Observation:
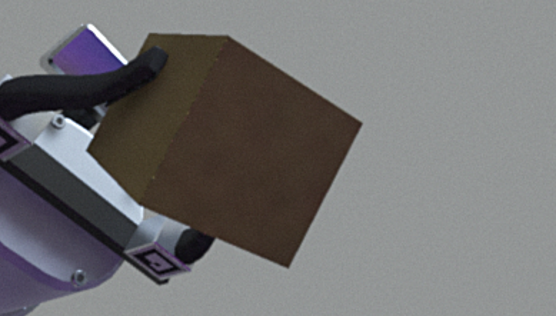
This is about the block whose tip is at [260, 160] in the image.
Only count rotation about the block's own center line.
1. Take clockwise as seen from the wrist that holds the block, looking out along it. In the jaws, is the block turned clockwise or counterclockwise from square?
clockwise
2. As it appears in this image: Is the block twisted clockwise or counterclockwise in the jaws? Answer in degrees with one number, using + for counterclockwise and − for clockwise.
+15.8
